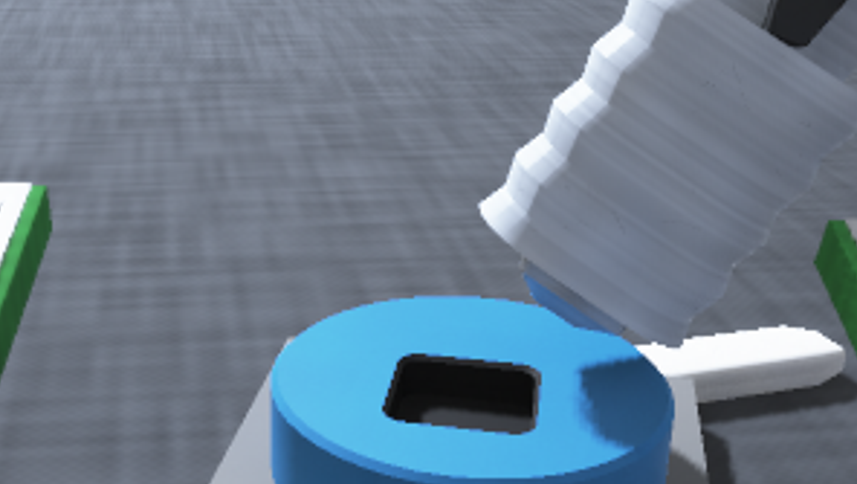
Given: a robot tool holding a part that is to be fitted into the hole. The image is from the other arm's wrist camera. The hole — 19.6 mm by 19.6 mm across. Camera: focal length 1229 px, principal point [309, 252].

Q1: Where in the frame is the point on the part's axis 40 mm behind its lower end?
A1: [726, 81]

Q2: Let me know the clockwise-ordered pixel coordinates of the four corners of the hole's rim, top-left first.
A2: [405, 354], [537, 367], [530, 433], [384, 417]

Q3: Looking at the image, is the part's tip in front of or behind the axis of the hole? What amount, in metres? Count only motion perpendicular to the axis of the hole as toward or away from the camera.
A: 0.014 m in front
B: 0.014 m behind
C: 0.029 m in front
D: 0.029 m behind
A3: B

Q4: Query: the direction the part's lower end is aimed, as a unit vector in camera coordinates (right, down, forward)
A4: [-0.52, 0.79, 0.33]

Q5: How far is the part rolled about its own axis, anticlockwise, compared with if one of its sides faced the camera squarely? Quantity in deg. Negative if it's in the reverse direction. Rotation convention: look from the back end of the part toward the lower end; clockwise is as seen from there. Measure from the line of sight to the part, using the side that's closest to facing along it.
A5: +9

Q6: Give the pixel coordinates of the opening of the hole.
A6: [464, 391]

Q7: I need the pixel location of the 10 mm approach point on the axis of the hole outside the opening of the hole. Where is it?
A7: [467, 327]

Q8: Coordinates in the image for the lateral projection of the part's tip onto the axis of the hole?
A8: [467, 339]

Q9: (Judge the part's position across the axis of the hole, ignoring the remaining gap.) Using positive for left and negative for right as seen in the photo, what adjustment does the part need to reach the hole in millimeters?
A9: +12 mm

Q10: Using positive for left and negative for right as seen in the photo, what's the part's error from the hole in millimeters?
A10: -12 mm

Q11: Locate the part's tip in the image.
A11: [555, 306]

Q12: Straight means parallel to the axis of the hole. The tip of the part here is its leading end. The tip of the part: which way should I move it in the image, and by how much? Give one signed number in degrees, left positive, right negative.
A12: -31°

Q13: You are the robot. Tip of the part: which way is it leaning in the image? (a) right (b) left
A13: b

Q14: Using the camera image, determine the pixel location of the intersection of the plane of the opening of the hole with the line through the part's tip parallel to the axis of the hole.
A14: [550, 356]

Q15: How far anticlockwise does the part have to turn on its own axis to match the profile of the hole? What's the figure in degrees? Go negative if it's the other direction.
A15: +2

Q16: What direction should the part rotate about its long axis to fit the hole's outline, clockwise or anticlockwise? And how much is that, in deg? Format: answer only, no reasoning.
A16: anticlockwise, 2°
